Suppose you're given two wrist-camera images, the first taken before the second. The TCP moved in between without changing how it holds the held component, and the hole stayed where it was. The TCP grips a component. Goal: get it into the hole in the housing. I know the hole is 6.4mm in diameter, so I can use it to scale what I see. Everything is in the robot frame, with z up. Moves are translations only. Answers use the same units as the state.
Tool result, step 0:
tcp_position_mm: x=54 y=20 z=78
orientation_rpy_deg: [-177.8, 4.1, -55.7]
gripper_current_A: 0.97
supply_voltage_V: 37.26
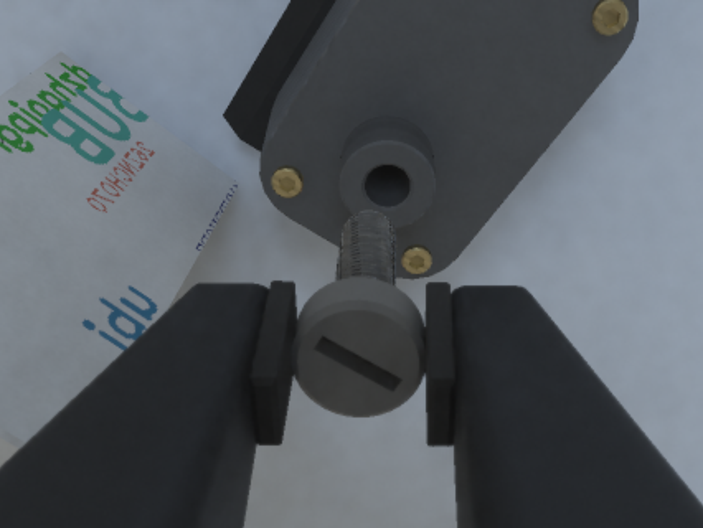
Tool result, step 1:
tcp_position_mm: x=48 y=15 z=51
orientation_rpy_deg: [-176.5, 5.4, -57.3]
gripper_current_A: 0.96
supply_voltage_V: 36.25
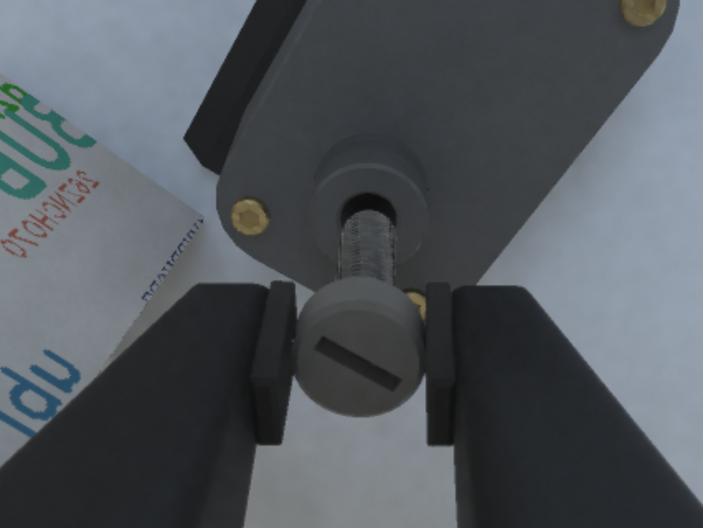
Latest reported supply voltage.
36.25 V

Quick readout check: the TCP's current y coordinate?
15

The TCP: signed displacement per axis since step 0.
x=-6 y=-5 z=-27

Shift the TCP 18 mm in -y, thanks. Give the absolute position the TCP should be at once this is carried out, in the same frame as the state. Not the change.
x=48 y=-3 z=51
